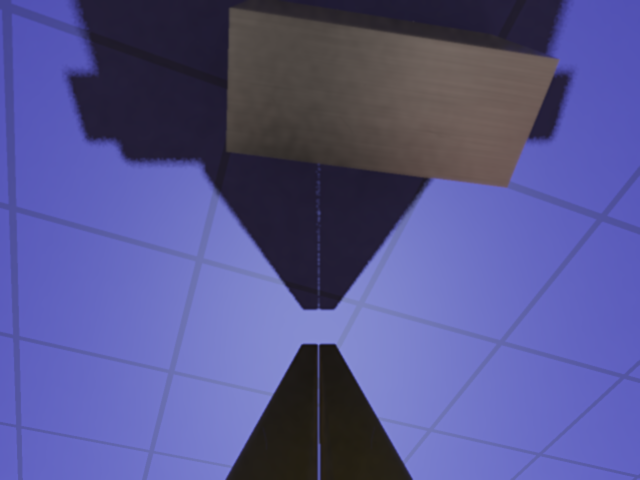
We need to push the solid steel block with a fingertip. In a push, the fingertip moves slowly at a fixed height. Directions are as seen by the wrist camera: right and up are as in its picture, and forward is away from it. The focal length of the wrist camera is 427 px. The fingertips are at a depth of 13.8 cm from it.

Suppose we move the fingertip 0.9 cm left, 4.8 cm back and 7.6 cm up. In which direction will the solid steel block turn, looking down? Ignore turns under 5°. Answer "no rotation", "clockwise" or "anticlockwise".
clockwise

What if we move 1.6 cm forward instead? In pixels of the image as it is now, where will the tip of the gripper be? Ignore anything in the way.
(318, 340)
